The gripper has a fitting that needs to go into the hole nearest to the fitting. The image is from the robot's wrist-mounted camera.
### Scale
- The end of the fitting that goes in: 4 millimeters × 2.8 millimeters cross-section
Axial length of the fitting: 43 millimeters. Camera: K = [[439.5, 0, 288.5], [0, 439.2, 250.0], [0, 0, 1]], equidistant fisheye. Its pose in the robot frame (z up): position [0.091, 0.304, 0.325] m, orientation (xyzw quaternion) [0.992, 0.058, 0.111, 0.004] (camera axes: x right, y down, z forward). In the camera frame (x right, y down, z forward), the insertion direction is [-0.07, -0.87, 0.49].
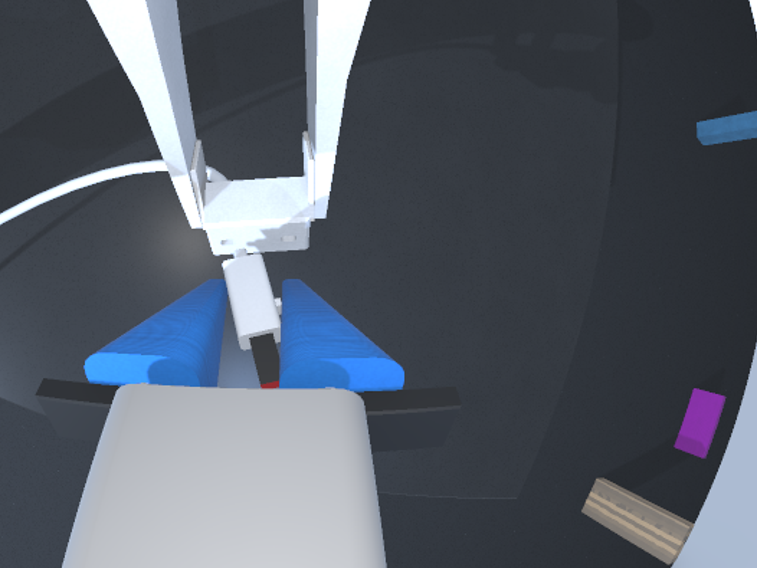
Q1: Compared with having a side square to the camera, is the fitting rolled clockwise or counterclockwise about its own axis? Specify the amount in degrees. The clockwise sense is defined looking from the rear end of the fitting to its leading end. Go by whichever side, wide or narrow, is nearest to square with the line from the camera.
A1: Can't tell exactly from this view: probably between 17° clockwise and 33° counterclockwise. I'd look again from closer, or from another side.
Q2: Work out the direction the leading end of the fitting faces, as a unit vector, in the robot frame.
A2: [-0.19, 0.72, -0.67]
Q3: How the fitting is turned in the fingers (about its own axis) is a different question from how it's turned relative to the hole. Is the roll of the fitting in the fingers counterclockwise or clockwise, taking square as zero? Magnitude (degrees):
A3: Unclear from this view: probably between 35° clockwise and 15° counterclockwise. I'd look again from closer, or from another side.
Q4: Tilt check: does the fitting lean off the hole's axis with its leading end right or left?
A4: left
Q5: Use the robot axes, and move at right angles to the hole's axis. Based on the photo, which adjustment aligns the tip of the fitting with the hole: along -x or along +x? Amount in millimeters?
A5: 3.4 mm -x
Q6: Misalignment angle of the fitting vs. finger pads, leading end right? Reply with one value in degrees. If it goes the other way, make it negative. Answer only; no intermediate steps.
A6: -14
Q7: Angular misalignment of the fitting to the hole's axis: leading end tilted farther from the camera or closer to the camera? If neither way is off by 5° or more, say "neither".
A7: farther
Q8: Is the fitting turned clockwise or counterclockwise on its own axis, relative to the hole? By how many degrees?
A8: Unclear from this view: probably between 22° clockwise and 28° counterclockwise. I'd look again from closer, or from another side.
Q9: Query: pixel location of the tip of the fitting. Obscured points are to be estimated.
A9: [239, 251]
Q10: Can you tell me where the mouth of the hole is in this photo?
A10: [228, 242]
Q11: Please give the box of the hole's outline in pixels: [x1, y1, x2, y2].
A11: [220, 239, 235, 245]
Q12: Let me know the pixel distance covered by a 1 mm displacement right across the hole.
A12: 3.3
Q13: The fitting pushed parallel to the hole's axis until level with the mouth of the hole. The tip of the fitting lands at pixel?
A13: [239, 242]
